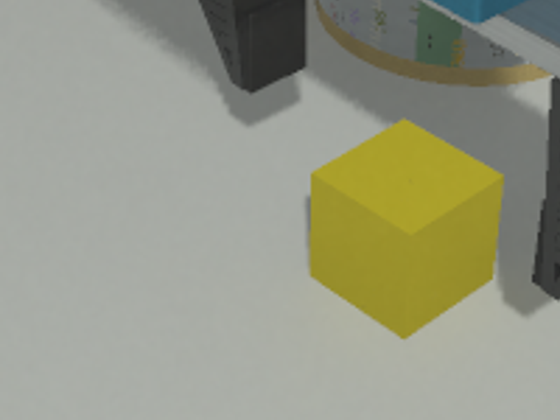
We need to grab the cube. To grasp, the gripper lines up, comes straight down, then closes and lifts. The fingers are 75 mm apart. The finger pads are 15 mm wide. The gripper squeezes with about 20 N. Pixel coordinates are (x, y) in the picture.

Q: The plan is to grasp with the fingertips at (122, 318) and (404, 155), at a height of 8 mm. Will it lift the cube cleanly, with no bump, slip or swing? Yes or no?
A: No
